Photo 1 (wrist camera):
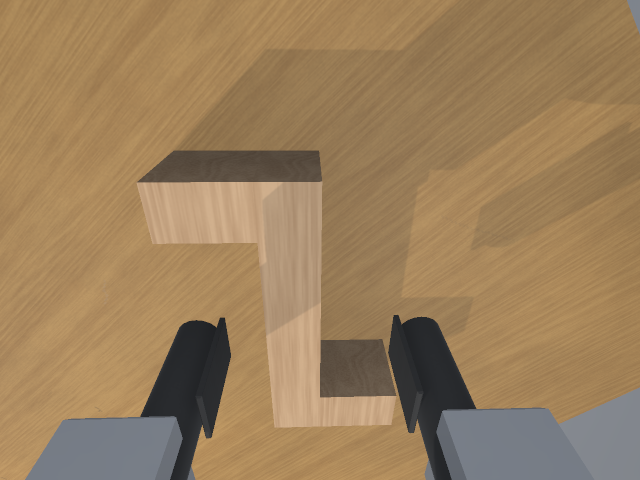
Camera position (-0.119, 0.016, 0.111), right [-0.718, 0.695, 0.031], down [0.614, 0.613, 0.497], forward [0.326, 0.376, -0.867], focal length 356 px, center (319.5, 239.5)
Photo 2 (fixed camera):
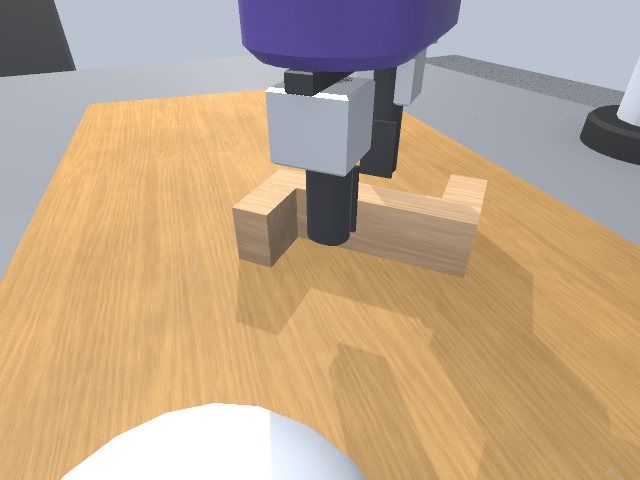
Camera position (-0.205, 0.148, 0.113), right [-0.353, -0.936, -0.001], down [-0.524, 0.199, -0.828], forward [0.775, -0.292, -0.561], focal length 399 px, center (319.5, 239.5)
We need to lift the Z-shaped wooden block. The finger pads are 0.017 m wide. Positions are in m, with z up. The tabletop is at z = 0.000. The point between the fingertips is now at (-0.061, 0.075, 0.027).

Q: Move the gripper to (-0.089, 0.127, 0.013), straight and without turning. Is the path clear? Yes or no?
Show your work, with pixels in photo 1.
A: Path of the gripper's tip: (310, 335) to (457, 338)
Height above the table: 0.027 m to 0.013 m
After 0.013 m, a finger hits the Z-shaped wooden block at (269, 364).
Answer: No
